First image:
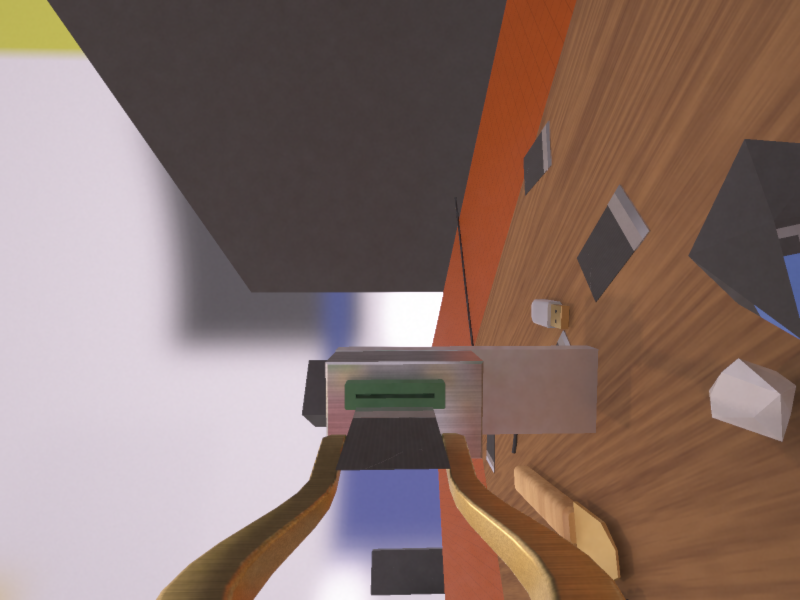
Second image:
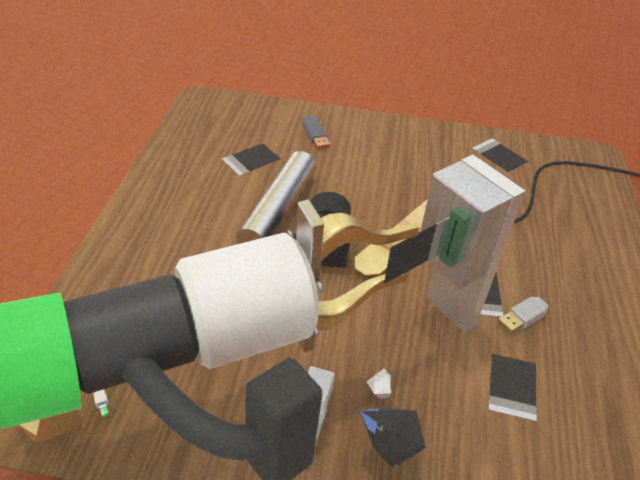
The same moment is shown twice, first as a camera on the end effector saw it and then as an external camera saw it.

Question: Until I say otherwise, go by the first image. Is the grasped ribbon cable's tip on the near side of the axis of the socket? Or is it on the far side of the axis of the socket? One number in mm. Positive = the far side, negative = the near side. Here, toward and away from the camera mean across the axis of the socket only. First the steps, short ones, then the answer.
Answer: The first image: tip at (394, 408), socket at (395, 396)
The second image: tip at (444, 235), socket at (450, 240)
Let g be the gap along the axis, d the offset away from the first image's camera, and s the offset to the right in the first image
s ≈ -0.1 mm
In the first image it looks 4.1 mm out along the axis: 0.31 g + 0.95 d = 4.1
In the second image it looks 1.8 mm out along the axis: 0.79 g + 0.32 d + 0.53 s = 1.8
Solving: g = 0.7 mm, d = 4.1 mm
So: 4.1
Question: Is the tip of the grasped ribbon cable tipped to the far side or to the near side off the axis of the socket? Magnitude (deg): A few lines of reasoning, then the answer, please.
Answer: If it were straight, the grasped ribbon cable would be seen about 20° from end-on
It's seen about 20° from end-on
Its back end leans 20 - 20 = 0°
So: 0°
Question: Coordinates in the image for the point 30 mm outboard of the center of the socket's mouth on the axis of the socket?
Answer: (394, 430)
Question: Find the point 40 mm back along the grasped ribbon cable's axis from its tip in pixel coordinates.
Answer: (393, 463)
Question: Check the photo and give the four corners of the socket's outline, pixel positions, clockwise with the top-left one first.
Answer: (355, 394), (434, 393), (434, 398), (355, 398)
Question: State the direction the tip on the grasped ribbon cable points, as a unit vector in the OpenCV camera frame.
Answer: [-0.03, -0.05, 1.00]
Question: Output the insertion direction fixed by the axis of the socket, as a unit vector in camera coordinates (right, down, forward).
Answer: [-0.03, -0.05, 1.00]
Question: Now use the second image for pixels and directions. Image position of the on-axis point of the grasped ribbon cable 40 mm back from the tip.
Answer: (390, 264)
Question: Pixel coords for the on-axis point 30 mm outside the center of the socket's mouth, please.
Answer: (410, 261)
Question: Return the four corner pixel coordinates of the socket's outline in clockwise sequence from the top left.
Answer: (455, 219), (457, 221), (446, 259), (444, 257)
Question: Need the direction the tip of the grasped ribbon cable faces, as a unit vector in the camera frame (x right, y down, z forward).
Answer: [0.80, -0.38, 0.46]
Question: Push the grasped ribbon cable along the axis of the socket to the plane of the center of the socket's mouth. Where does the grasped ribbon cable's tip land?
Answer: (445, 235)
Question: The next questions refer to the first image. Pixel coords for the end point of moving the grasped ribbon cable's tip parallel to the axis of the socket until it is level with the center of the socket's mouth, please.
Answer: (394, 407)
